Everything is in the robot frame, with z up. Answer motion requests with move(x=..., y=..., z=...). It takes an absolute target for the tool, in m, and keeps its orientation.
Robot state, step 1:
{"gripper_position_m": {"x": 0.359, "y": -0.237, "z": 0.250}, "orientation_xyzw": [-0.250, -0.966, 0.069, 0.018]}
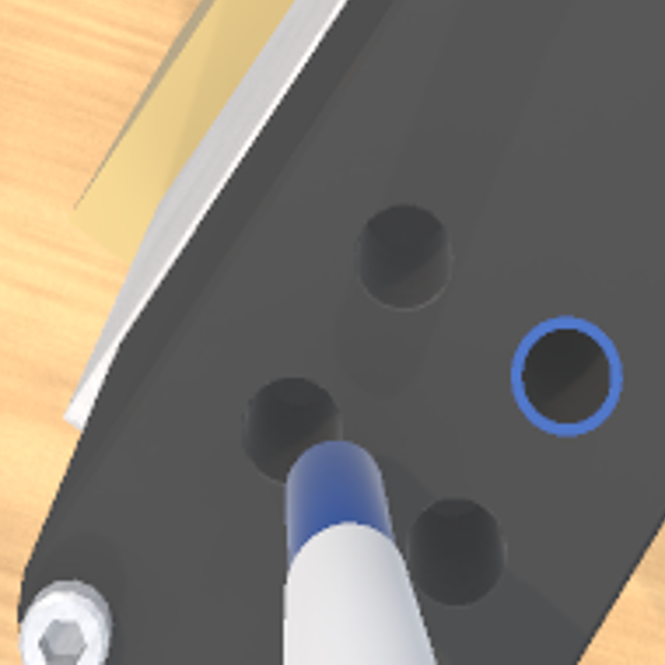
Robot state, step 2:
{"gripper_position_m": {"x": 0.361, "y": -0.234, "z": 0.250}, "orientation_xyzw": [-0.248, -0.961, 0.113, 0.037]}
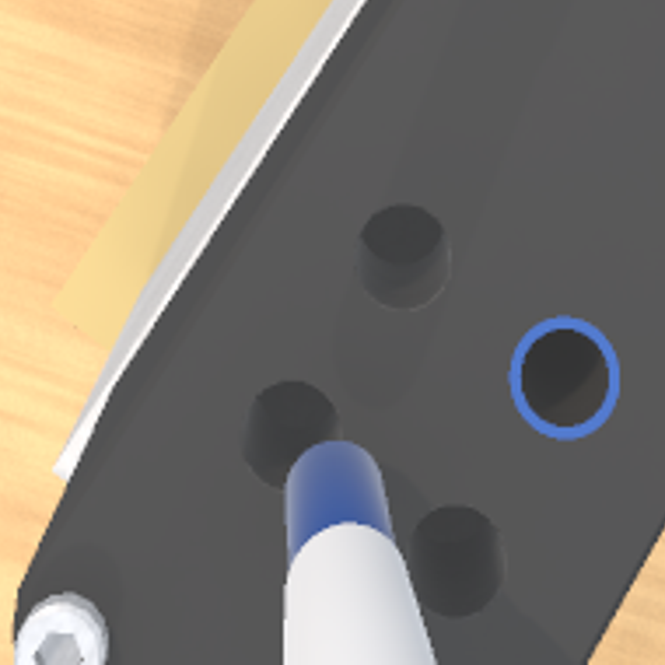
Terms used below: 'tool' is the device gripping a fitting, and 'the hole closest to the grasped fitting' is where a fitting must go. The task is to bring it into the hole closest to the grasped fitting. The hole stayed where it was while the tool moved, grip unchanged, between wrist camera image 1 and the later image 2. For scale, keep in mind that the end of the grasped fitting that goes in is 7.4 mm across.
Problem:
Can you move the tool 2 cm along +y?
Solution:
move(x=0.361, y=-0.214, z=0.250)
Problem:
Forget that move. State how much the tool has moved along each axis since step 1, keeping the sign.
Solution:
{"x": 0.002, "y": 0.003, "z": 0.000}
